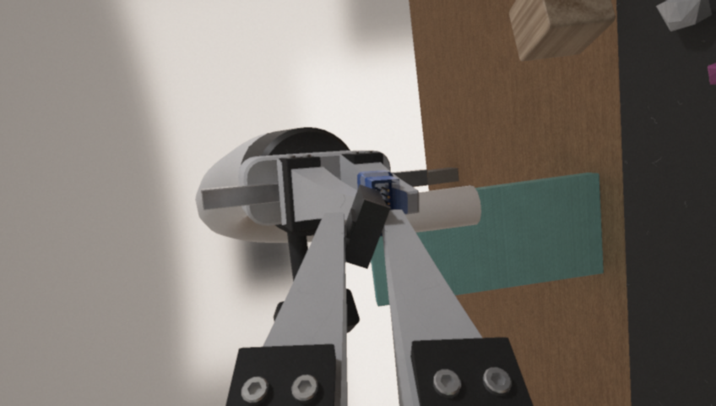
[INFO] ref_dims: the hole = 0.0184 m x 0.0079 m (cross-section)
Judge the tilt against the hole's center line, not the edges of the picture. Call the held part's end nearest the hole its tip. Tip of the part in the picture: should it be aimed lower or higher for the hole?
lower
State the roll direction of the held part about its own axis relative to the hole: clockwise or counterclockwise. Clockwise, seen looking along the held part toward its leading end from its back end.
Clockwise
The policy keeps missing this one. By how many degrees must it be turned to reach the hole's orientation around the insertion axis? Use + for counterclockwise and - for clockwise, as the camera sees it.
22°
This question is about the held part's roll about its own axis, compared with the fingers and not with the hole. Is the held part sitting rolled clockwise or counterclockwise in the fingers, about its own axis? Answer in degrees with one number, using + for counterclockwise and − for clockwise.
-22
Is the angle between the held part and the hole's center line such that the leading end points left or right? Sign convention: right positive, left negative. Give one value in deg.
8
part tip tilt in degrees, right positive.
8
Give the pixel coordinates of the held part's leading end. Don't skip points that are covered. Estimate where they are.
(361, 210)
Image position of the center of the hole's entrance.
(386, 208)
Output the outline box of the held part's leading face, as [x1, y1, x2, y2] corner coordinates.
[343, 184, 379, 236]
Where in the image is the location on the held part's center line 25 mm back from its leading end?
(365, 230)
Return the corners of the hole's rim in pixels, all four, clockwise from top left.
(375, 183), (396, 182), (397, 231), (377, 233)
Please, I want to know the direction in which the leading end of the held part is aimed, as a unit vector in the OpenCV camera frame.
[-0.03, -0.23, 0.97]
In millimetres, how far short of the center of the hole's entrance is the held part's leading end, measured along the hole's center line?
1 mm
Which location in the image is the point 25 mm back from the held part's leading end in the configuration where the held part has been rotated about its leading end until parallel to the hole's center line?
(376, 225)
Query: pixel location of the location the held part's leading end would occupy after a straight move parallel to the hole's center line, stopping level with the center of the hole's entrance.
(360, 210)
